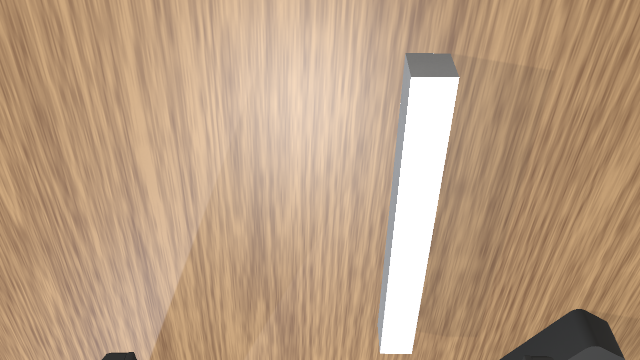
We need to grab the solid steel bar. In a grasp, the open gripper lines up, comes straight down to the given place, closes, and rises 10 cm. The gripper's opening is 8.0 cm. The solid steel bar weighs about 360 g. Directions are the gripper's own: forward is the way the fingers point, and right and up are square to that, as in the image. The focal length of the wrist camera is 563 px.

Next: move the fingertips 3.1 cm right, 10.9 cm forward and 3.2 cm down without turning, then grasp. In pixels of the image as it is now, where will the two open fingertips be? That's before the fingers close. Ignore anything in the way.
[306, 166] and [510, 166]

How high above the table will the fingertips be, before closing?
1.1 cm

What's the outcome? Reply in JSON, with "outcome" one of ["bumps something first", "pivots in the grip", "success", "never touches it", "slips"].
{"outcome": "success"}

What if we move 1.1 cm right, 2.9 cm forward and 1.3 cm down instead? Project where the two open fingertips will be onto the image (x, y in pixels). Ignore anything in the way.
[219, 290] and [524, 292]

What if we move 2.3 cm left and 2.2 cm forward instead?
[68, 275] and [401, 277]

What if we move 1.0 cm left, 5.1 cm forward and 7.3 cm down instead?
[190, 353] and [413, 355]
